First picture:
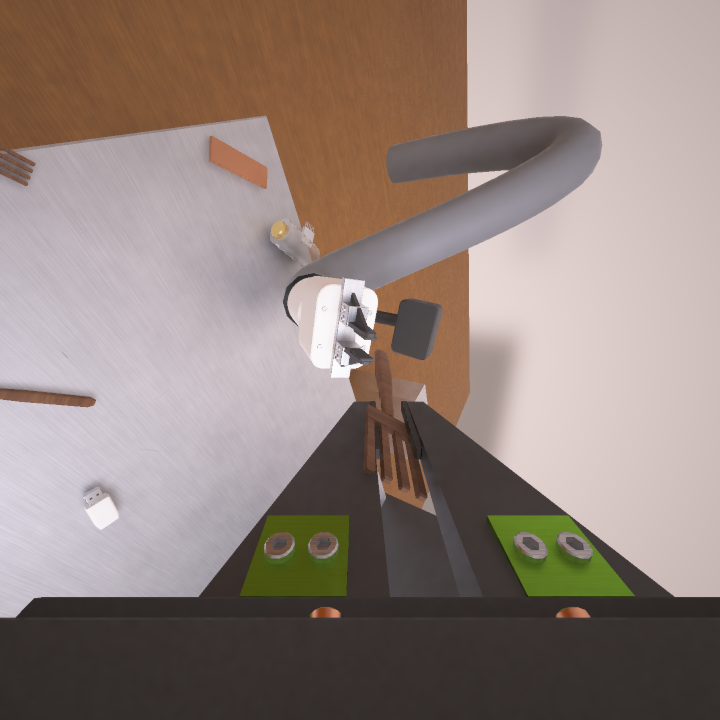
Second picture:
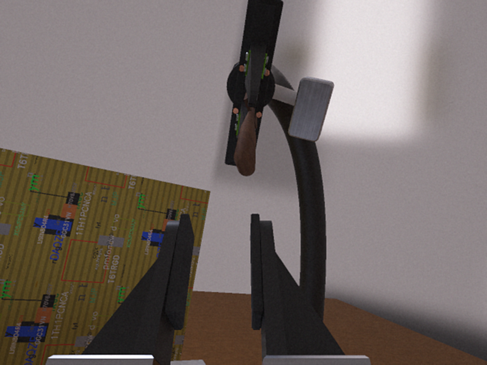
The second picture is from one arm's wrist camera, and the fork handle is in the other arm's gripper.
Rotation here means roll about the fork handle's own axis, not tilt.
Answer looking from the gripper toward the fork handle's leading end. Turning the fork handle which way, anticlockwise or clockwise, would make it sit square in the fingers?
anticlockwise
